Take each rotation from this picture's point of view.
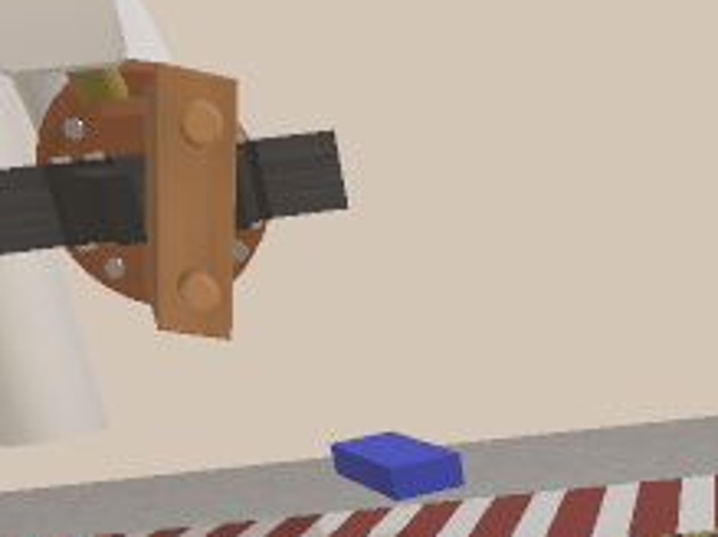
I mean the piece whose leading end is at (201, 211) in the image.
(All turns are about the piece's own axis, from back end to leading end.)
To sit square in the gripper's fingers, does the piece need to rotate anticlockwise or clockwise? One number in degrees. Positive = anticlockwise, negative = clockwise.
16
